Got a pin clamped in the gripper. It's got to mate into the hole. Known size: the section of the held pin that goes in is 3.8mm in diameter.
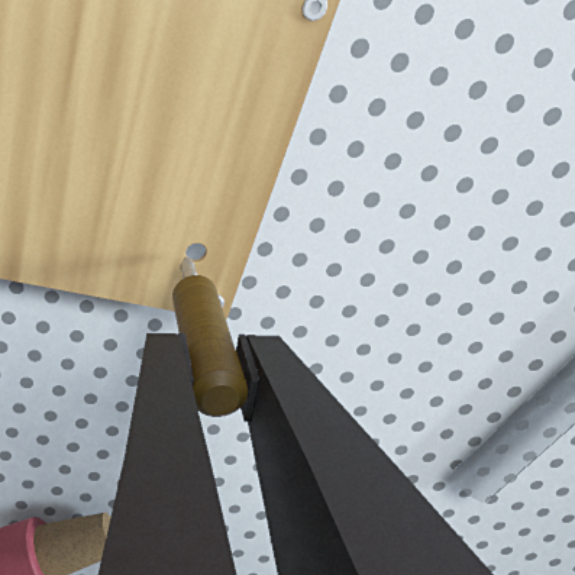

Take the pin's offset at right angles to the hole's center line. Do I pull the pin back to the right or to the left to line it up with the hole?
right
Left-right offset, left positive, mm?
3.2 mm
